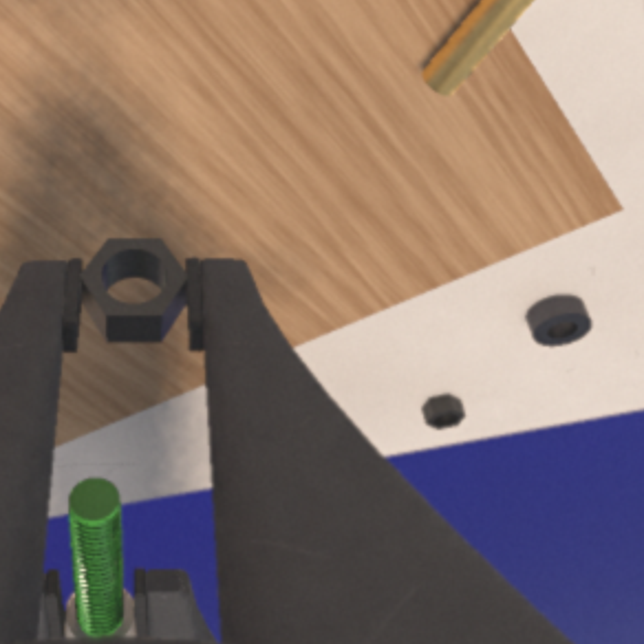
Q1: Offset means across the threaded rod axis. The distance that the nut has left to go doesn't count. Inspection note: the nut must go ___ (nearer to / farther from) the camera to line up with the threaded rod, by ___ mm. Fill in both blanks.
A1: Nearer to, 9.6 mm
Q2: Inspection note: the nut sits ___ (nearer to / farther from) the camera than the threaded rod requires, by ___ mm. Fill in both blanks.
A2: Farther from, 9.6 mm
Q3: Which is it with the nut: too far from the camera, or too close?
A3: Too far from the camera, 9.6 mm.
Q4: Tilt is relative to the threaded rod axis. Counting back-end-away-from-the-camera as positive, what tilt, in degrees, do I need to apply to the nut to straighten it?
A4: 11 degrees
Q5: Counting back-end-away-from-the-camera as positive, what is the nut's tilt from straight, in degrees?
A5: -11 degrees
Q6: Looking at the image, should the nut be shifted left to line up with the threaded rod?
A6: Yes
